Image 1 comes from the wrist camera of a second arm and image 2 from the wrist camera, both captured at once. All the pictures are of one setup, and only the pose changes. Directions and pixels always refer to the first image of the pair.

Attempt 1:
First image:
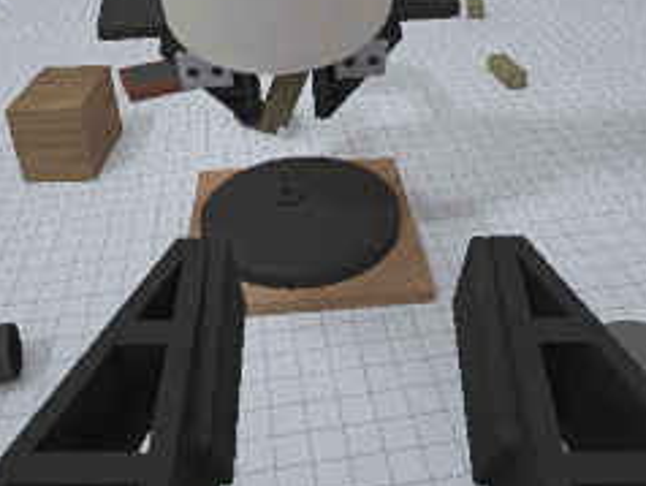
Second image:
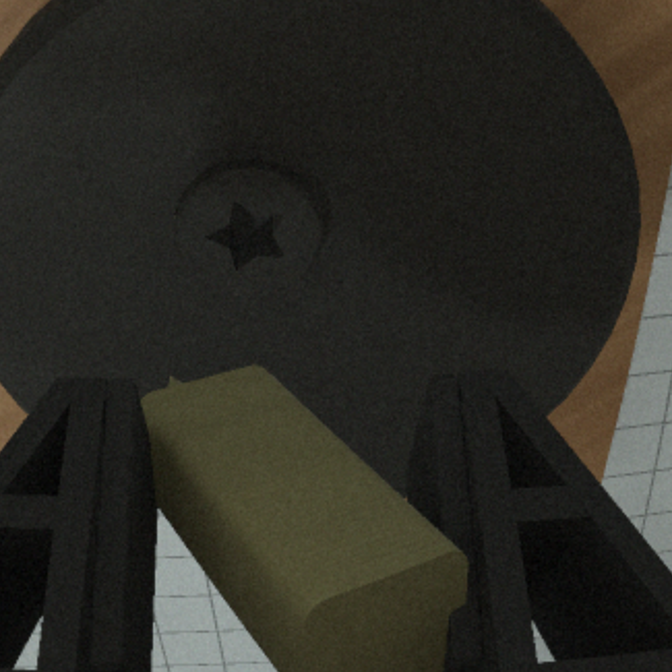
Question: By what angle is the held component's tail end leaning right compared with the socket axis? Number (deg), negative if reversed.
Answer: 26
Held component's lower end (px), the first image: (268, 132)
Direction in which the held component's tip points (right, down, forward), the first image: [-0.37, 0.91, 0.20]

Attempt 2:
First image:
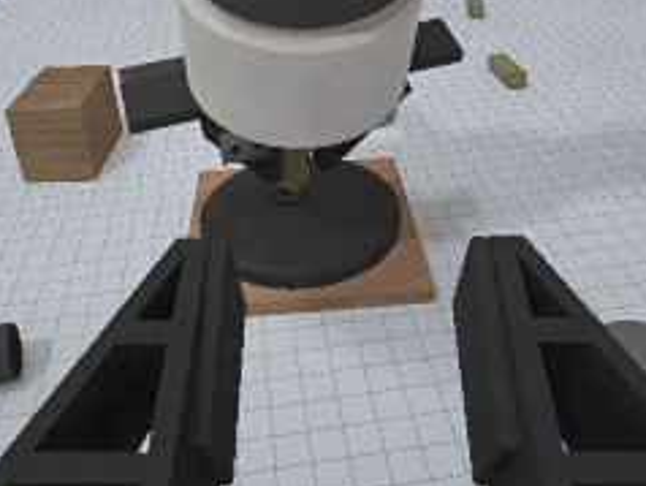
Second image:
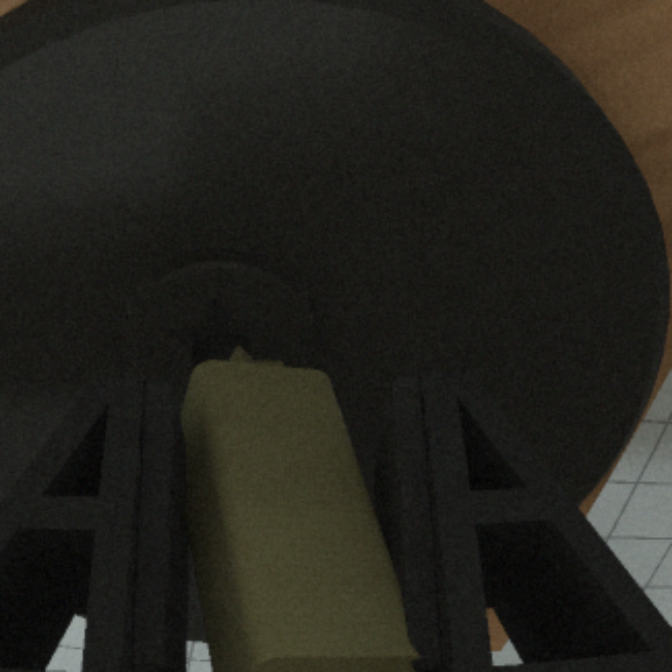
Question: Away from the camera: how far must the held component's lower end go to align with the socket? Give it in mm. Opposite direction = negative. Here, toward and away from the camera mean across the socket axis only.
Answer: 1.9
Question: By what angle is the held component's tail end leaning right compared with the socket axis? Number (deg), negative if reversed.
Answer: 7
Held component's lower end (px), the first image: (291, 188)
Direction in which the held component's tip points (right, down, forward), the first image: [-0.07, 0.91, 0.41]

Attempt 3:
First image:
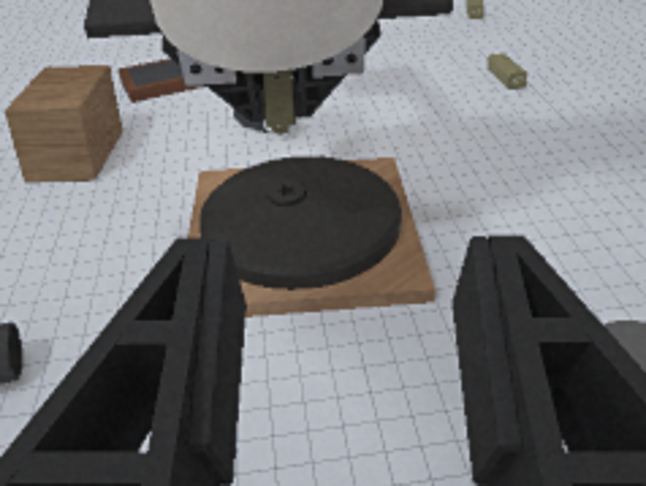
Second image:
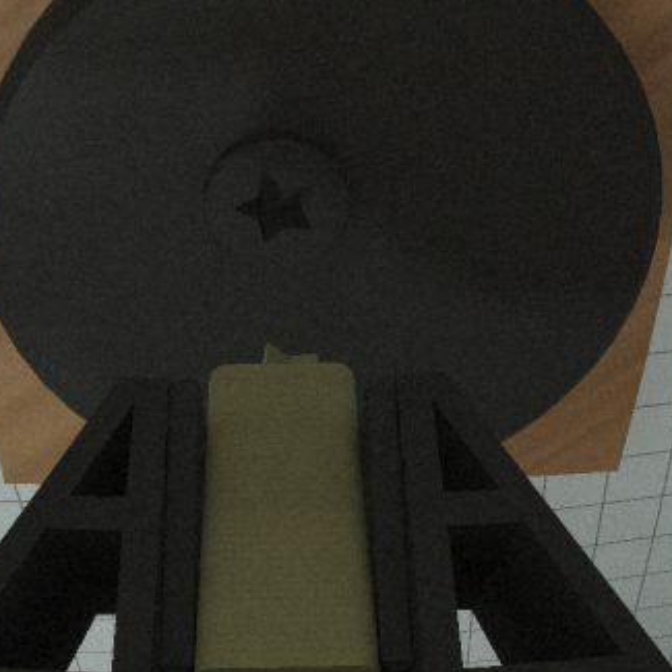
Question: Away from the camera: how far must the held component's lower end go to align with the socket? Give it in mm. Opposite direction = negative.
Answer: 0.0
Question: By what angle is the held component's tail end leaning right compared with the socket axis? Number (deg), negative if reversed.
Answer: 0
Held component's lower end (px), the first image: (281, 131)
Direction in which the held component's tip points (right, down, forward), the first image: [0.05, 0.89, 0.45]

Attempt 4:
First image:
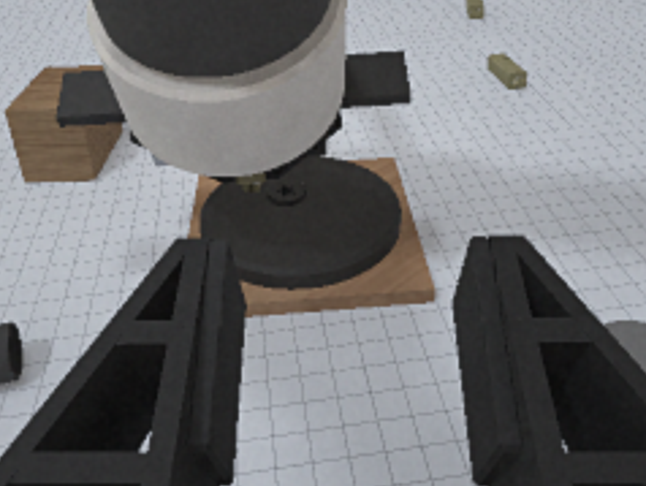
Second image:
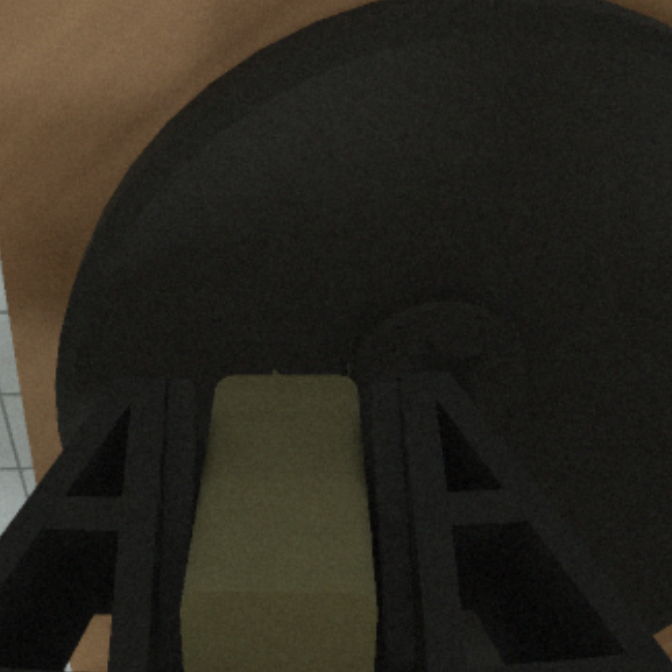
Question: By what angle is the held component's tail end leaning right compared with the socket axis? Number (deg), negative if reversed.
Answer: -1
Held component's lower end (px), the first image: (252, 189)
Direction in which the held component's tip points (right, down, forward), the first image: [0.09, 0.94, 0.32]

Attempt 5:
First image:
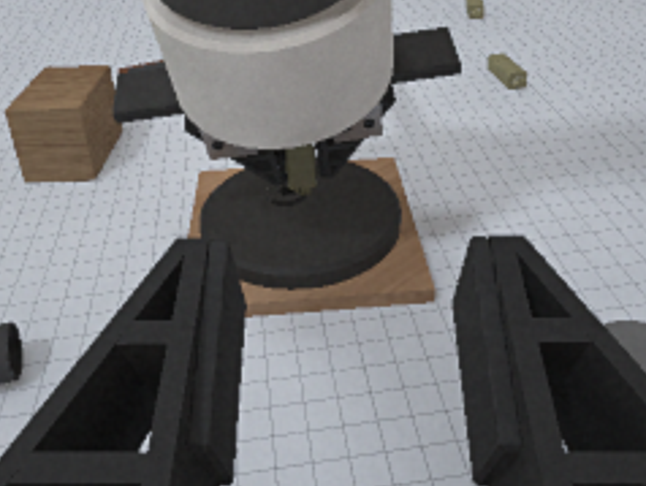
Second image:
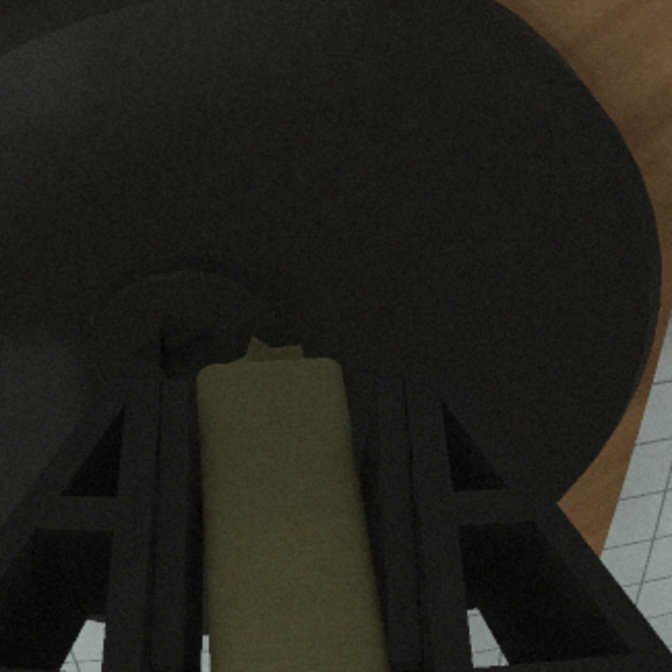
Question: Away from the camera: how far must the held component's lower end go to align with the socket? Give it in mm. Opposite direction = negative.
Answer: 1.9
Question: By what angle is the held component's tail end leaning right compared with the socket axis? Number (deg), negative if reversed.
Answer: -1
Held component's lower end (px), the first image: (303, 191)
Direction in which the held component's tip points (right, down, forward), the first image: [0.06, 0.87, 0.49]

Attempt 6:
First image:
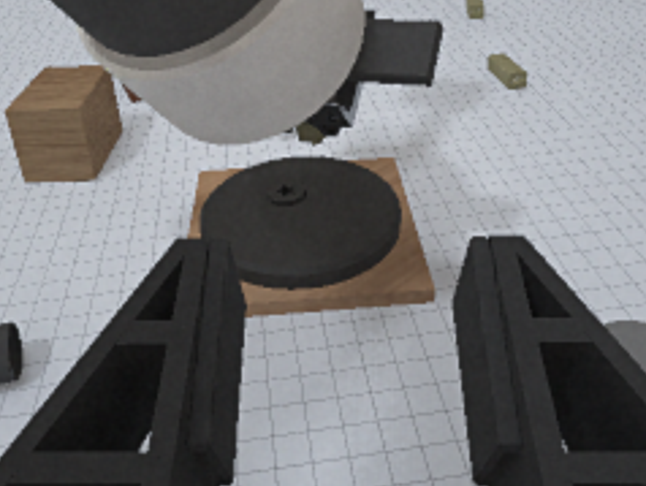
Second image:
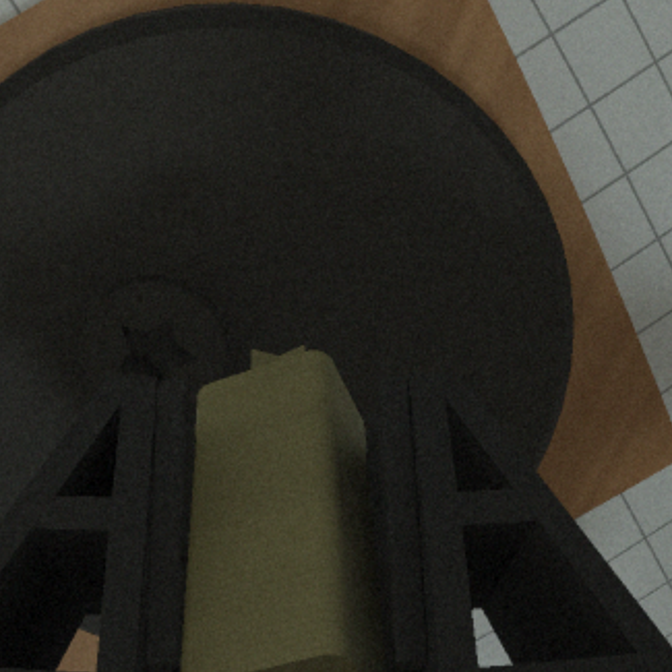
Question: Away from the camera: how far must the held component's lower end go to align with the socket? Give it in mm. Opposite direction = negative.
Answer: -0.8
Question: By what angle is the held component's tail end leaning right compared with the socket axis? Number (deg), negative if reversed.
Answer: -11
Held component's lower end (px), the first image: (316, 140)
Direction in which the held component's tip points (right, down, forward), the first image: [0.23, 0.75, 0.62]
